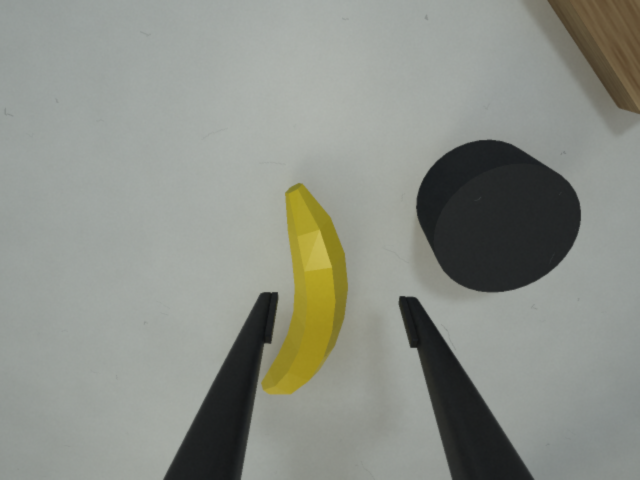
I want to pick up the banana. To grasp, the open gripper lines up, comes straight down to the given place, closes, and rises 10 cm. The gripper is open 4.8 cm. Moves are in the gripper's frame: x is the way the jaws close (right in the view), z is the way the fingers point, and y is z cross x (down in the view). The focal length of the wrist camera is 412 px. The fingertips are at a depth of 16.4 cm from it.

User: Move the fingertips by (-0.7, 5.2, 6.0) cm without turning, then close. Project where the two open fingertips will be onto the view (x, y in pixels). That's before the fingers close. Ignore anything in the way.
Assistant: (277, 308) and (359, 311)

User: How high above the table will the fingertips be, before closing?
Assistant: 0.7 cm

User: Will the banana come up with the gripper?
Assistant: Yes

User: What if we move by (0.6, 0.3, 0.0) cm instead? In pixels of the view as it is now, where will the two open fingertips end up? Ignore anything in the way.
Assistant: (293, 301) and (412, 305)

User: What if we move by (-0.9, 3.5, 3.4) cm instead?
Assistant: (267, 312) and (362, 315)

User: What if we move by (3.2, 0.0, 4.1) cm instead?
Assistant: (351, 248) and (449, 251)

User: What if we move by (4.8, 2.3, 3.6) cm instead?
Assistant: (380, 294) and (476, 297)
